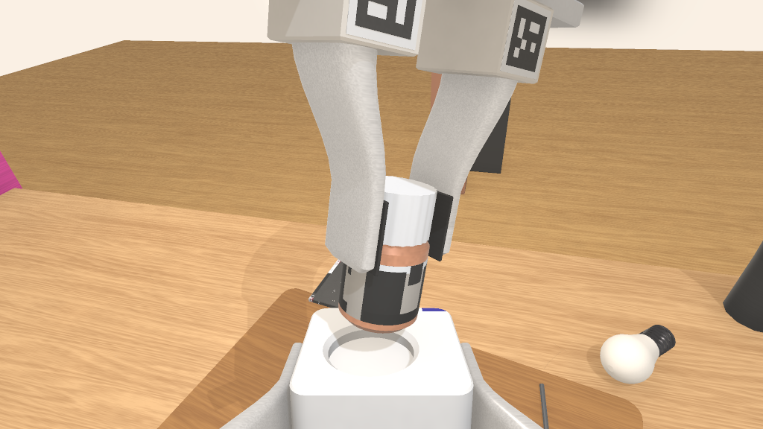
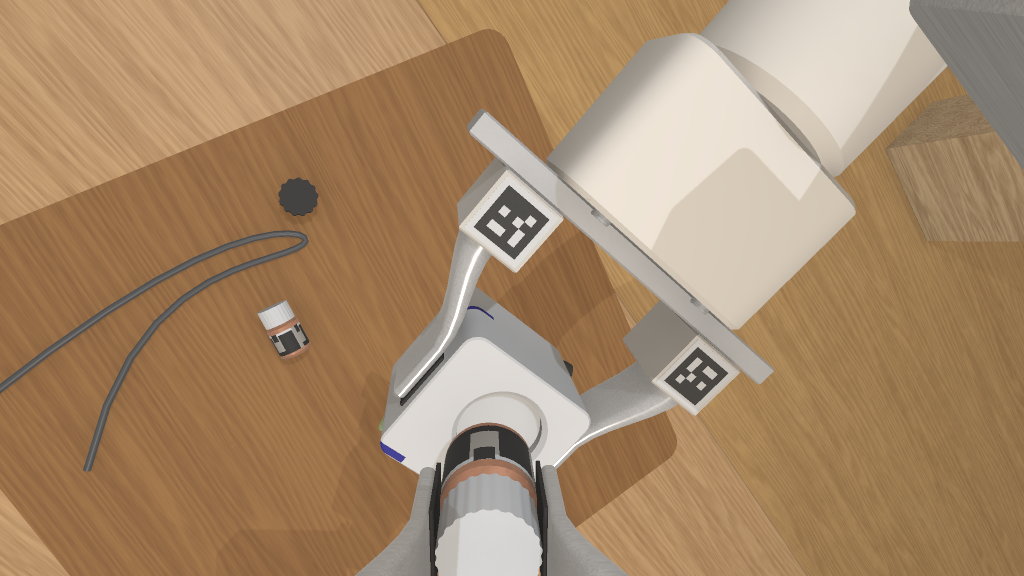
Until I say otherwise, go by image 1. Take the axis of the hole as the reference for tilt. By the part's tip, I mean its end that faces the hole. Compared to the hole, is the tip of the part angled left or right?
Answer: Left.
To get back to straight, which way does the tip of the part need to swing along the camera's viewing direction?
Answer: Toward the camera
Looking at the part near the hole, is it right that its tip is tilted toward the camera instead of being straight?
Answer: No
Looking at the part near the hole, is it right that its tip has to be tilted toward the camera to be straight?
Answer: Yes
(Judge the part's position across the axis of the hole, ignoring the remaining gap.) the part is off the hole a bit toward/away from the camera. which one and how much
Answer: away, 3.8 mm
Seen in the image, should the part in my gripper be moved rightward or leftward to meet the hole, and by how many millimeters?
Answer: Leftward, 1.6 mm
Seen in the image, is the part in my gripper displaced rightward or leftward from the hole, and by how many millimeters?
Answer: Rightward, 1.6 mm
